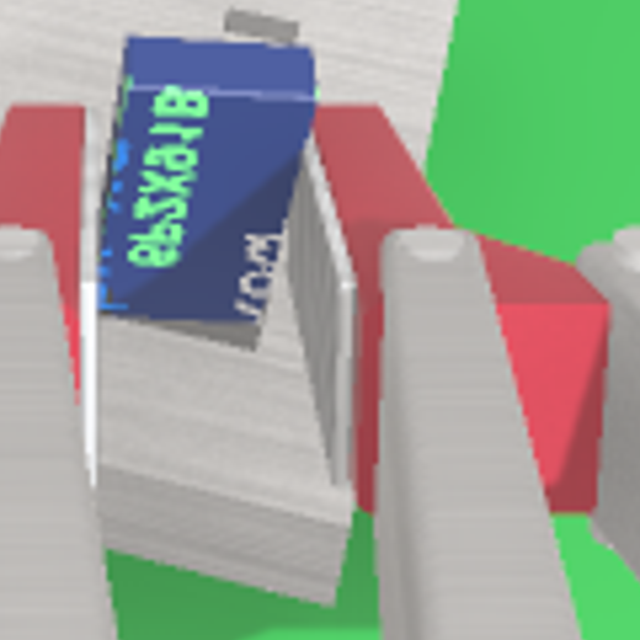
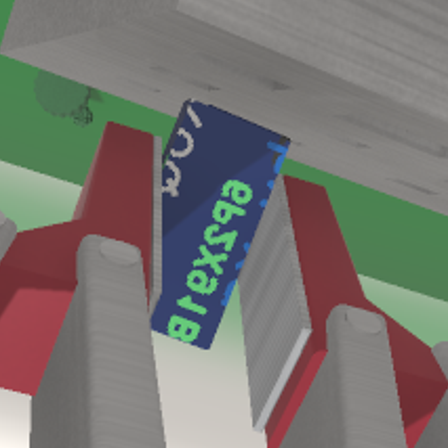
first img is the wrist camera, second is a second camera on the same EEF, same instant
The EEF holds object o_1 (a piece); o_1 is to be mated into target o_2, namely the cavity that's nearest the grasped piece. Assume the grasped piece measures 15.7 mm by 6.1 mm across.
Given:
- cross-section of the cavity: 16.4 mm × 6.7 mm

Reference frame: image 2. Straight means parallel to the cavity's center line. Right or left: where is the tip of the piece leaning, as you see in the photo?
right
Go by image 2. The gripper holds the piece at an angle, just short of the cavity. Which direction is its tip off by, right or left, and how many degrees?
Right, 6 degrees
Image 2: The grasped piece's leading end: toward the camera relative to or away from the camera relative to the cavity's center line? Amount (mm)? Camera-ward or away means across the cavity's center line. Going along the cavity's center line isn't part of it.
toward, 3 mm
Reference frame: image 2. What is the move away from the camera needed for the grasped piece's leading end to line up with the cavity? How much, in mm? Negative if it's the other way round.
3
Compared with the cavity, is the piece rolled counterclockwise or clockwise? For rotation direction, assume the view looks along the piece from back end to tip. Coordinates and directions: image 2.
counterclockwise
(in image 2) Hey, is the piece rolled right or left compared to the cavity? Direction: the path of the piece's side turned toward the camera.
left
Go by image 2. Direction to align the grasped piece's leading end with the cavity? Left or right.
left
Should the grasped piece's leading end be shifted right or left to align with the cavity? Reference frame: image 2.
left
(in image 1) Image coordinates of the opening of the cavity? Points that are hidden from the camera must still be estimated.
(182, 303)
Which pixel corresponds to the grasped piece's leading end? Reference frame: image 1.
(174, 295)
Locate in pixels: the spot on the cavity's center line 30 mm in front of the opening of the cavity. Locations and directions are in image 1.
(192, 123)
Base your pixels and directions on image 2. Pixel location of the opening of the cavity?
(238, 71)
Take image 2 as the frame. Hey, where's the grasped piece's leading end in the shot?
(238, 118)
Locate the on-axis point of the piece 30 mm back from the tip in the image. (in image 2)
(161, 311)
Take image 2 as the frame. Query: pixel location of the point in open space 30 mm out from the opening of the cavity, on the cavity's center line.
(184, 265)
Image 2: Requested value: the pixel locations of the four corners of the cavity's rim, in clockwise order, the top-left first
(181, 55), (202, 51), (295, 88), (272, 90)
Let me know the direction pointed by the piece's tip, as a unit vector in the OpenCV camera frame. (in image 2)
[0.36, -0.93, 0.10]
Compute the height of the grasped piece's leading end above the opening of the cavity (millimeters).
7 mm
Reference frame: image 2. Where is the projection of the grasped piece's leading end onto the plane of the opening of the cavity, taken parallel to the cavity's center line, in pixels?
(251, 70)
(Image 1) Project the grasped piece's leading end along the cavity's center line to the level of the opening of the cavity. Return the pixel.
(172, 335)
